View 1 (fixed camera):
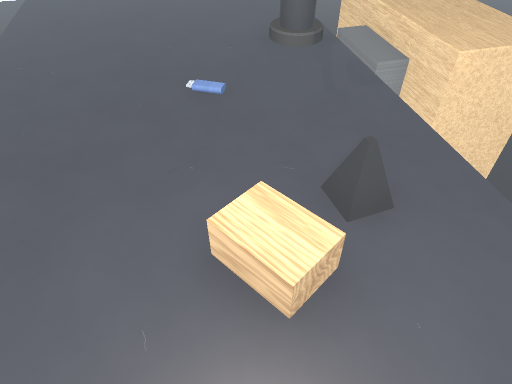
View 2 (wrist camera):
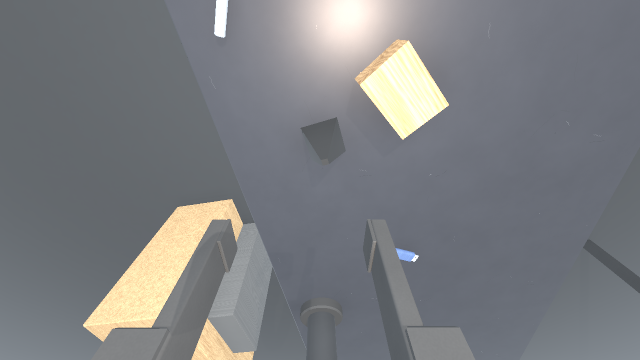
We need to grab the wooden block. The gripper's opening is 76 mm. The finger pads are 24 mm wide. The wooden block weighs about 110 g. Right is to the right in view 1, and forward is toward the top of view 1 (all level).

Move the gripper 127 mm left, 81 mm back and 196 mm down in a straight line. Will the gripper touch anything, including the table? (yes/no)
yes
